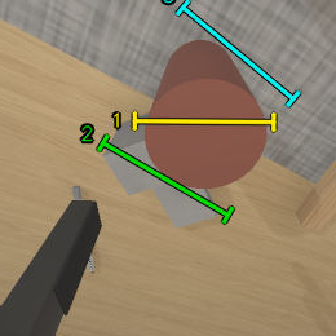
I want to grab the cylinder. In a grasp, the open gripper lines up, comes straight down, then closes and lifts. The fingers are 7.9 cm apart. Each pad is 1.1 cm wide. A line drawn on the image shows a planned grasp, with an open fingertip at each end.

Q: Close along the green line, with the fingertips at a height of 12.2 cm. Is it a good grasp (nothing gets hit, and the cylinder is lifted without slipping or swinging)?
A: No
